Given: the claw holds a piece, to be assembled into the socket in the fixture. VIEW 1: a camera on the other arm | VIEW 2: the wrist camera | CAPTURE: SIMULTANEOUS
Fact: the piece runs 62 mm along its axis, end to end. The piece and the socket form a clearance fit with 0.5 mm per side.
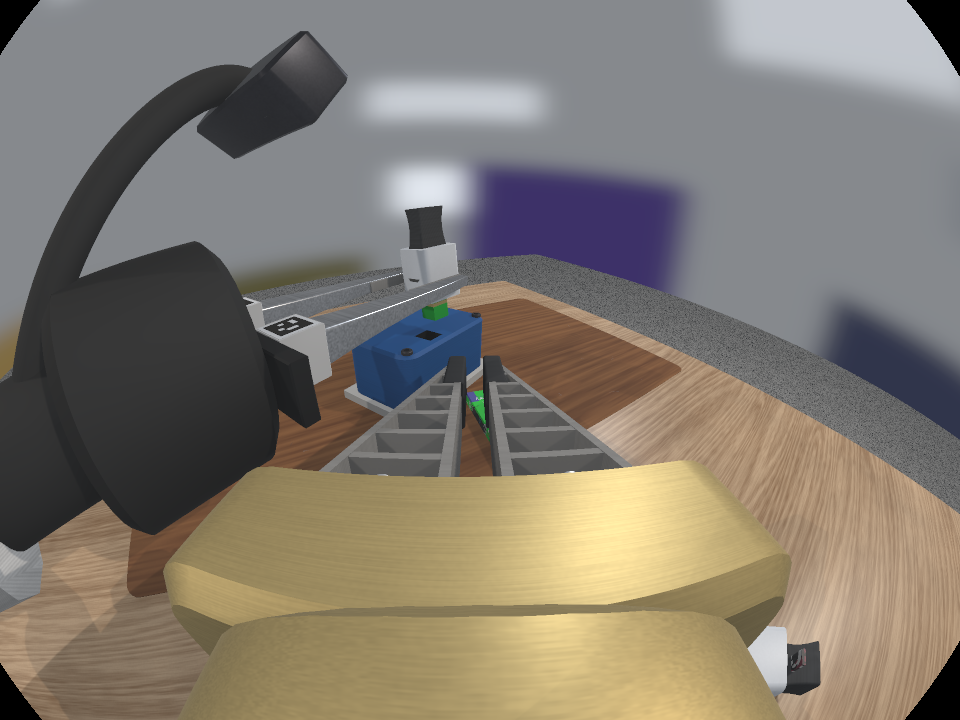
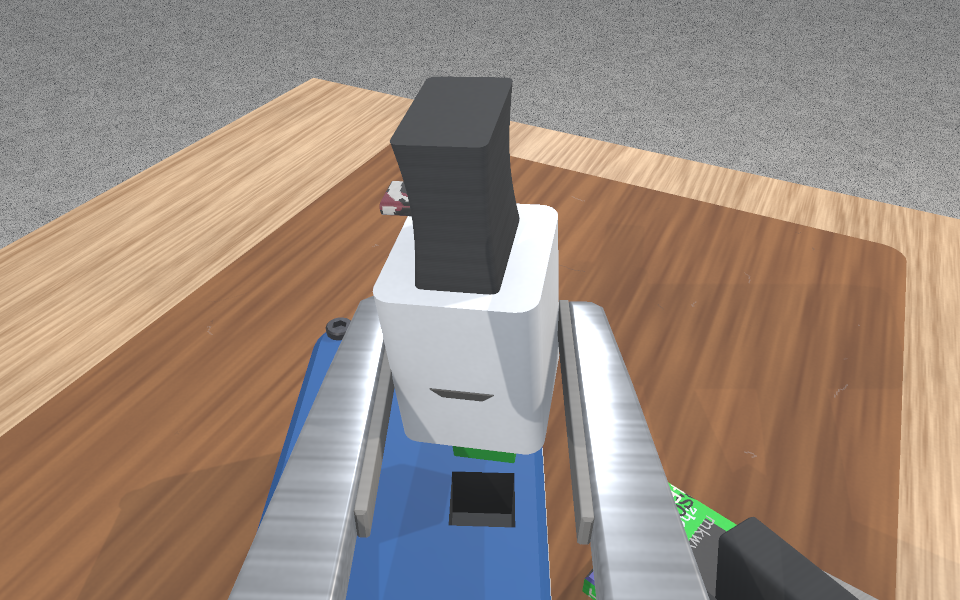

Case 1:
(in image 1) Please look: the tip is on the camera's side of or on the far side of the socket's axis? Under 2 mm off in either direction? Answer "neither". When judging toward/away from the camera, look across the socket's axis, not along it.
Far side
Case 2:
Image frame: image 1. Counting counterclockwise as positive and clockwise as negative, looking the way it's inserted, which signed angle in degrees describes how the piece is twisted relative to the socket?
-10°
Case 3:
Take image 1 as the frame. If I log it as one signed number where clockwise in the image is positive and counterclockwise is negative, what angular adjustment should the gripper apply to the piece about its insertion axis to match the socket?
-10°
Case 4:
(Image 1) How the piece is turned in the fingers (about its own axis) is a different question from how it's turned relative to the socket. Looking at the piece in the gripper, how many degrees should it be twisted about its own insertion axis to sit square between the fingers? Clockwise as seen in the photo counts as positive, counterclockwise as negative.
-10°
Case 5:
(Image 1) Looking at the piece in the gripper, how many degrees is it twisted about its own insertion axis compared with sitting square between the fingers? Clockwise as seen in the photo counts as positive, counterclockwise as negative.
10°
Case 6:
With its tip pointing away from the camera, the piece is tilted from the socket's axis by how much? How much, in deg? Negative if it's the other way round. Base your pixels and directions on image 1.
-1
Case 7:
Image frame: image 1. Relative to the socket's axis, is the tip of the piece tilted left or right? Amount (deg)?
Right, 6°
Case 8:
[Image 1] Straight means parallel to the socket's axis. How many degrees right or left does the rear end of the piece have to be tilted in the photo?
6° right.
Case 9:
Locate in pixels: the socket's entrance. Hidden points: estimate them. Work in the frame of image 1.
(428, 335)
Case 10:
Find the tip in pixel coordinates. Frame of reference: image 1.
(435, 316)
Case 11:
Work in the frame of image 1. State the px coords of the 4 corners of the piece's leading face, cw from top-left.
(423, 317), (436, 312), (447, 315), (435, 320)
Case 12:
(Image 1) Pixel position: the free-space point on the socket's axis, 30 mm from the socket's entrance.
(427, 284)
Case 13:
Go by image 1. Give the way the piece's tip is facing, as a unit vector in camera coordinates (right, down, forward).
[0.07, 0.90, 0.44]
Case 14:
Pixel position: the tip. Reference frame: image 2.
(490, 436)
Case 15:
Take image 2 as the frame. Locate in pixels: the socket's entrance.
(482, 498)
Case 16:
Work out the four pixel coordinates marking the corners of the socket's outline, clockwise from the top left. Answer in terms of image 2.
(452, 471), (514, 473), (515, 527), (448, 525)
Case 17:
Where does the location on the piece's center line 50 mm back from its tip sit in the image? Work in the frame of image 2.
(463, 192)
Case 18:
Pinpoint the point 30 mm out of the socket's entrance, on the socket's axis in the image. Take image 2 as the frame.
(486, 375)
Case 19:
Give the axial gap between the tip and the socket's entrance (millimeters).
10 mm
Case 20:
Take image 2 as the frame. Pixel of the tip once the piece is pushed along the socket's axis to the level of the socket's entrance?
(488, 471)
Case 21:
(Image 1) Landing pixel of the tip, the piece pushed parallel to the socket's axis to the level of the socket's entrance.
(435, 332)
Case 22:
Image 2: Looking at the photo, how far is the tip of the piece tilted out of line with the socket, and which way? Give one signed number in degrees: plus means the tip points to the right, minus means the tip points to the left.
5°
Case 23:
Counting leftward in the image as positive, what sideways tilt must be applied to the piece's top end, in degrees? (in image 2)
-5°
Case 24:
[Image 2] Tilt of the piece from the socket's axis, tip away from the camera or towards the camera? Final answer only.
Away
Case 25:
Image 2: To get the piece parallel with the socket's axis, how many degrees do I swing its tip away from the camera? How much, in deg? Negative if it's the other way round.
-3
